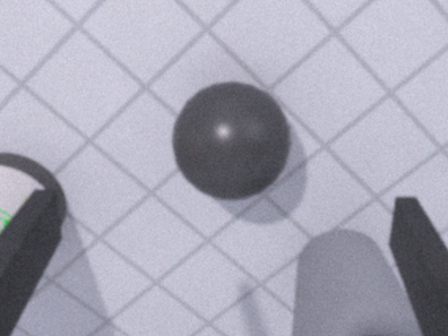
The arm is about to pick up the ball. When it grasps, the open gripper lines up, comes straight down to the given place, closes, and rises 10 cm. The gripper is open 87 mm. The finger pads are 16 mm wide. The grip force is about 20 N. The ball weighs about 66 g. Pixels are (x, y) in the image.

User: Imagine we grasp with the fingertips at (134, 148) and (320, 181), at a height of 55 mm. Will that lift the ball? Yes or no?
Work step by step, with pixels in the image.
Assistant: Way in: clear.
The fingers overlap it by 5 mm from their tips.
They meet a corner or a slope.
That's too steep for friction to hold.
Answer: No
